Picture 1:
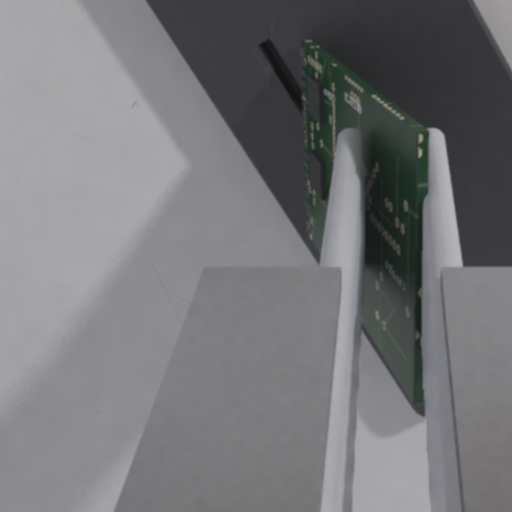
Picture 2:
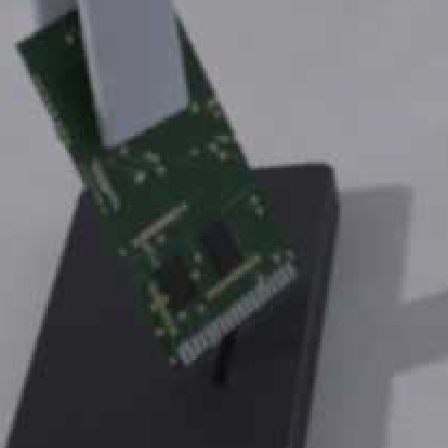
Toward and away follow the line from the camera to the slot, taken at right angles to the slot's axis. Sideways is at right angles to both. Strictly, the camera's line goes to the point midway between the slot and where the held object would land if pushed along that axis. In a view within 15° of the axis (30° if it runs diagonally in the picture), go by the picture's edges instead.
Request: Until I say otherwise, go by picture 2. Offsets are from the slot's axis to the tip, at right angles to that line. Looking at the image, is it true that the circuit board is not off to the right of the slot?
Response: No
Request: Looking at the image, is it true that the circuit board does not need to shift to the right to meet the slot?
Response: Yes
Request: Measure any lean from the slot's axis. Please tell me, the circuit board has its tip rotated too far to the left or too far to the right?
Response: Too far to the right.
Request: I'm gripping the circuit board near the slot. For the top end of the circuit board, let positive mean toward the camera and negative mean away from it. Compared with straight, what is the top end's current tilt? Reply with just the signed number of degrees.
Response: -14.3
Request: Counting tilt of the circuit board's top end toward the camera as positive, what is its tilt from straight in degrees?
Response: -14.3°
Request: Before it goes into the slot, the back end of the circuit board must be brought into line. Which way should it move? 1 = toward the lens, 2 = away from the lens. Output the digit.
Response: 1
